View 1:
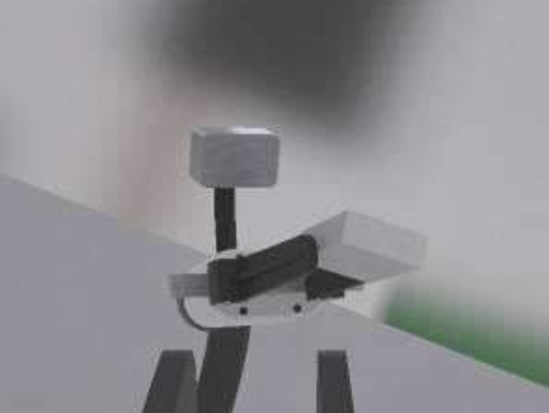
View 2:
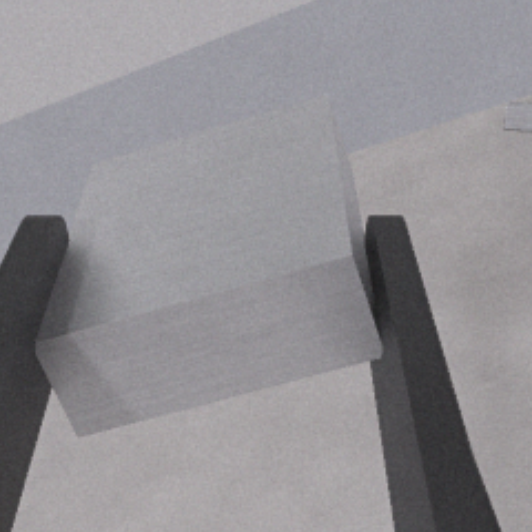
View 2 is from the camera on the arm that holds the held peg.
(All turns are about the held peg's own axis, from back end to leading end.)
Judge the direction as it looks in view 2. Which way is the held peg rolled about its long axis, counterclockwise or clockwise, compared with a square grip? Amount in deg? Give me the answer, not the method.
18° counterclockwise
